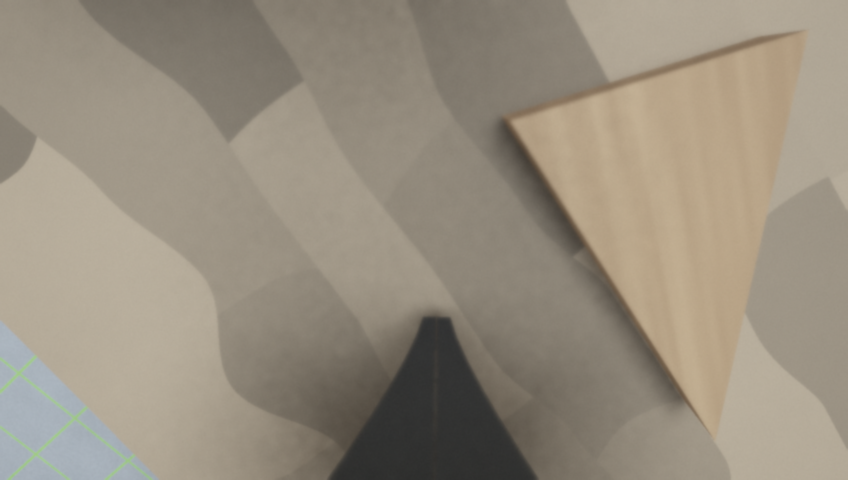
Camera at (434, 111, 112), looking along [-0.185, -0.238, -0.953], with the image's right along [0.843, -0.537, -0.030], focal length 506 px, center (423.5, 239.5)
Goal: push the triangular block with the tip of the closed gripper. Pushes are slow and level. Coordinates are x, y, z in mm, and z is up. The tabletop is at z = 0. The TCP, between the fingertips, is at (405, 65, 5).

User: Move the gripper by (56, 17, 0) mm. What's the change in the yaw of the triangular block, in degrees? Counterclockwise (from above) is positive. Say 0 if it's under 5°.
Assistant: -32

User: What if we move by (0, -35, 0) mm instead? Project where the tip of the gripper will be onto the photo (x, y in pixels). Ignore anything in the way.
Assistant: (511, 434)

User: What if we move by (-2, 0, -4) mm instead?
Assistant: (429, 322)
